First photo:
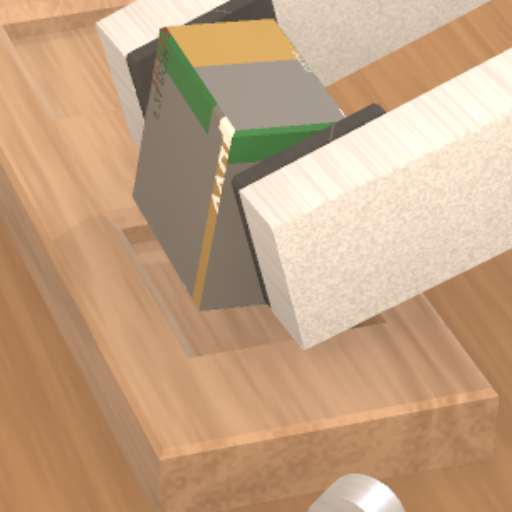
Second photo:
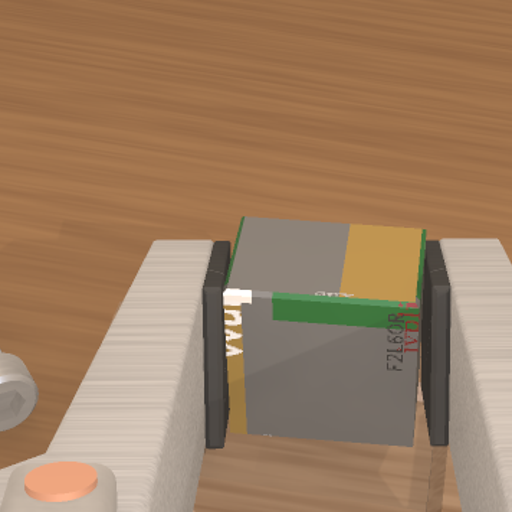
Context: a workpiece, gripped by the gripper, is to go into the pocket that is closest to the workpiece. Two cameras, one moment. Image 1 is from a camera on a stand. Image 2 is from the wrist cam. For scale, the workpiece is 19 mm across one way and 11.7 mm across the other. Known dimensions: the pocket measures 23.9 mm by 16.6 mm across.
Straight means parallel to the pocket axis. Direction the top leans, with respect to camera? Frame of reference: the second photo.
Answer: Toward the camera.
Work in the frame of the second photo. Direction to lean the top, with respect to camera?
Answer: Away from the camera.
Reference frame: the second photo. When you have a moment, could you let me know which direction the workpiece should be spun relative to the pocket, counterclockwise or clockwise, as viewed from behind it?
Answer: Clockwise
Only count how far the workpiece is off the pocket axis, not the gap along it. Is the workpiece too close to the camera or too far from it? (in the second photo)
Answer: Too far
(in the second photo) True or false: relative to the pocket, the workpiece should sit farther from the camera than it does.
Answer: False
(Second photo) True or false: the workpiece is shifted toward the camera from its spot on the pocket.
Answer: False
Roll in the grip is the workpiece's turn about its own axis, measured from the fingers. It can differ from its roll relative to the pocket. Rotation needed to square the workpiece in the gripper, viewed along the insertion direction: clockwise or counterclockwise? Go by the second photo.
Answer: Counterclockwise
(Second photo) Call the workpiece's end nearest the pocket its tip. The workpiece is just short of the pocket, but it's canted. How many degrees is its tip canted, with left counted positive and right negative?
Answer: -4.4°
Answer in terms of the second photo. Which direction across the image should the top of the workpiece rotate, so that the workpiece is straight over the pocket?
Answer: Right
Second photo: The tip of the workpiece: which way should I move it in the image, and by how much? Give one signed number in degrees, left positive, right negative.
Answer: 4.4°
